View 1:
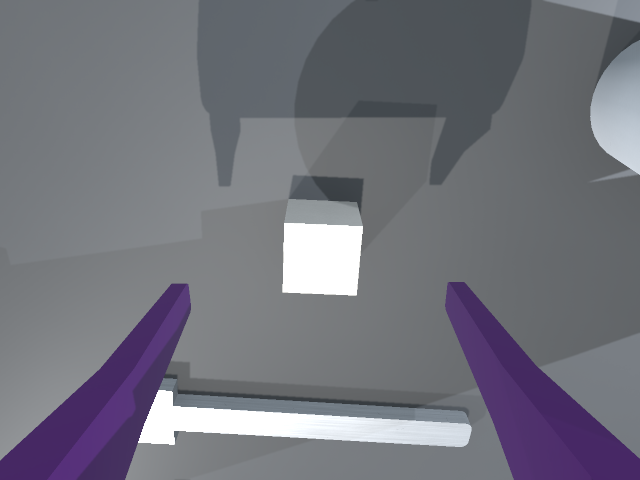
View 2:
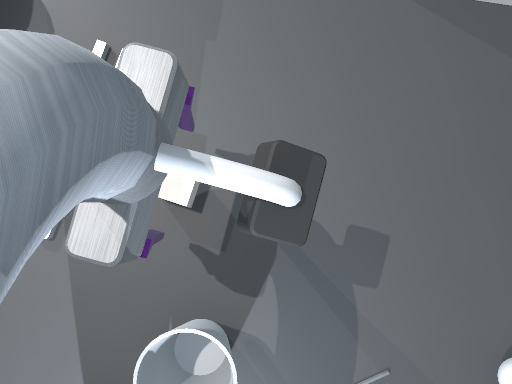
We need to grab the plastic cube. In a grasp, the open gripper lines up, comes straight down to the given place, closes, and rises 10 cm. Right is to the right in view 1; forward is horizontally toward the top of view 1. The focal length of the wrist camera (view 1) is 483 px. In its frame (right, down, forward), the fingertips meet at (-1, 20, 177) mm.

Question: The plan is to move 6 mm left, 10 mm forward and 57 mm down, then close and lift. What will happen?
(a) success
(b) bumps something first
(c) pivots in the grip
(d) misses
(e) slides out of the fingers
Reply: a

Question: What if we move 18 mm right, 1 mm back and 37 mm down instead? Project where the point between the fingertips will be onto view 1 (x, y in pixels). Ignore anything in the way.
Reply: (359, 255)

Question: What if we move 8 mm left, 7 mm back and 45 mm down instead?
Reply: (299, 261)
